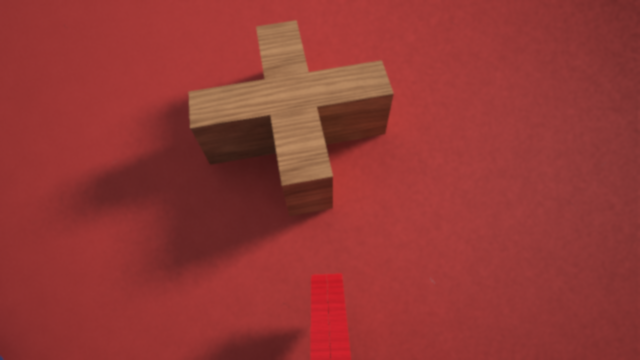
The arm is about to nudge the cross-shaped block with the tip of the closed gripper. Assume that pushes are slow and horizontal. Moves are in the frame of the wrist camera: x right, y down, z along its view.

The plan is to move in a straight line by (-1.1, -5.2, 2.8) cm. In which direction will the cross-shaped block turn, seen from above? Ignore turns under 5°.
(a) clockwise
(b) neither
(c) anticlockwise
b
